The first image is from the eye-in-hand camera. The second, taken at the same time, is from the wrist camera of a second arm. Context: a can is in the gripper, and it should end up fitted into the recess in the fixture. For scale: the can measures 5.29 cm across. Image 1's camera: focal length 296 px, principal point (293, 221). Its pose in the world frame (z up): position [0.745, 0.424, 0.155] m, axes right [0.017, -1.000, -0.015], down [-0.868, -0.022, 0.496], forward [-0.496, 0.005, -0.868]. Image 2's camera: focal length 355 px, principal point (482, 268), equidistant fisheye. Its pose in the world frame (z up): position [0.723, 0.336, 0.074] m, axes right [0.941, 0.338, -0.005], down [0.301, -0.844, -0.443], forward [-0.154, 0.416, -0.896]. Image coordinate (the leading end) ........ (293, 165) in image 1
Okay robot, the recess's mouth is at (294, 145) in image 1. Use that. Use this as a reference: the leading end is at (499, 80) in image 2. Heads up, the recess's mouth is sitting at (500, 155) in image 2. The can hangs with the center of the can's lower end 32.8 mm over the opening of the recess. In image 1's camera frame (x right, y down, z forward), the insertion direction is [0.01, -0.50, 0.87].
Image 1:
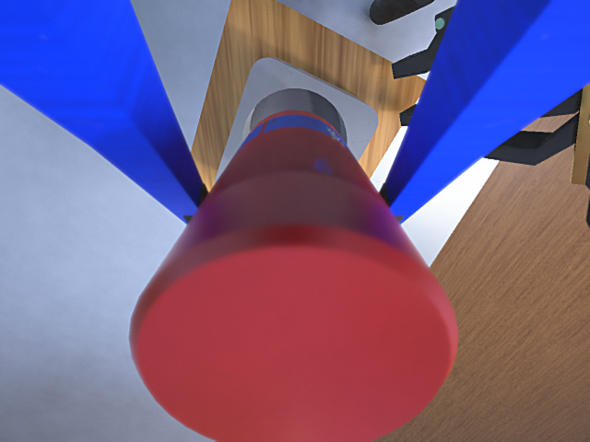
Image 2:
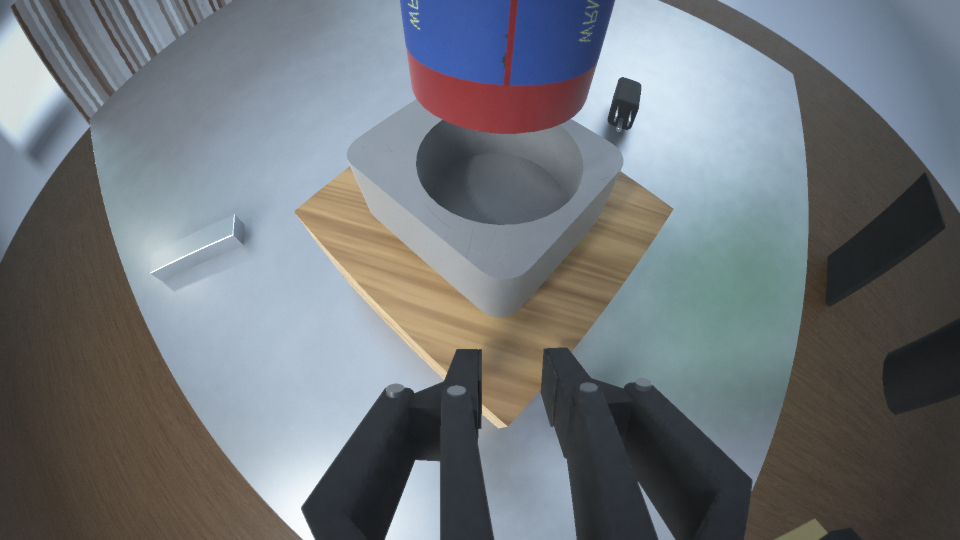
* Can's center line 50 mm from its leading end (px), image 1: (293, 207)
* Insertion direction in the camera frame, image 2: [0.00, 0.44, 0.90]
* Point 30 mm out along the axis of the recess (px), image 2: (503, 88)
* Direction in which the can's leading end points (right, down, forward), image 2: [-0.02, 0.42, 0.91]
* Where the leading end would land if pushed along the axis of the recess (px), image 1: (294, 147)
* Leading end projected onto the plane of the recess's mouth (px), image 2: (497, 154)
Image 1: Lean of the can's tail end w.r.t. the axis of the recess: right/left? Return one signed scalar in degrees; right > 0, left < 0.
1
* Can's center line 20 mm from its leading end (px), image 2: (504, 23)
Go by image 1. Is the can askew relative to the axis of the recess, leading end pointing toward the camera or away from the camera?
Away
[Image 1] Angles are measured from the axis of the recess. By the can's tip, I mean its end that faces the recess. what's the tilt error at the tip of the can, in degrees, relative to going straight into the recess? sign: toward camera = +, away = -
-2°
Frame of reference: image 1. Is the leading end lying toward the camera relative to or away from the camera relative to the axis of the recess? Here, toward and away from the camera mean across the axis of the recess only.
Away
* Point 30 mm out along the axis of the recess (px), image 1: (293, 161)
